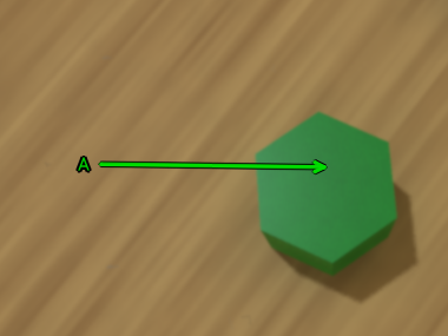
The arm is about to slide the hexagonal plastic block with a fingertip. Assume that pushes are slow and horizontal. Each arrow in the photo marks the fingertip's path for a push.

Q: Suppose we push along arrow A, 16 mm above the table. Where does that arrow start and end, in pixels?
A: From (101, 164) to (324, 167)

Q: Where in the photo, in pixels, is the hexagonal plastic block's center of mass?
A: (326, 198)

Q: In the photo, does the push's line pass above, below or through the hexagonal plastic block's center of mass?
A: Above it

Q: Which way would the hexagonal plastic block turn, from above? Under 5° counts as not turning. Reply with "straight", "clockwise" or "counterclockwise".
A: clockwise
